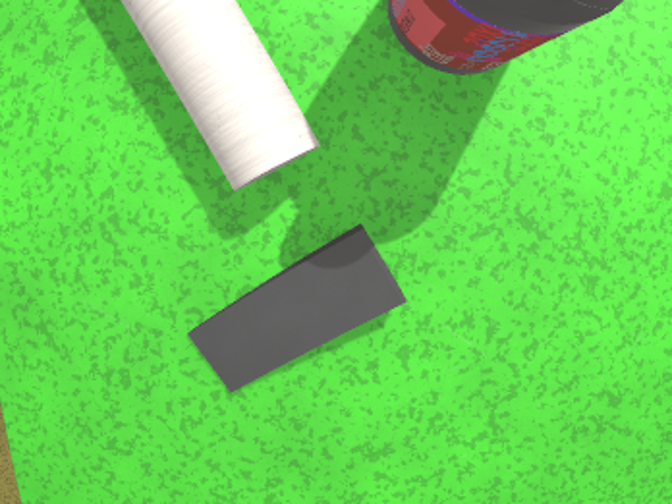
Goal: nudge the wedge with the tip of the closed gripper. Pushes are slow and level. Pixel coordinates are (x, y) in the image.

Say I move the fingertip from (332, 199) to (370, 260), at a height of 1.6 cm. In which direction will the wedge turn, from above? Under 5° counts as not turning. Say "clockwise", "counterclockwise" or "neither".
clockwise

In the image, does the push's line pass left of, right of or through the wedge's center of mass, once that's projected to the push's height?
Right of it

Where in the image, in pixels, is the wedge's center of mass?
(314, 300)

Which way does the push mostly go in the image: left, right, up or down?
down
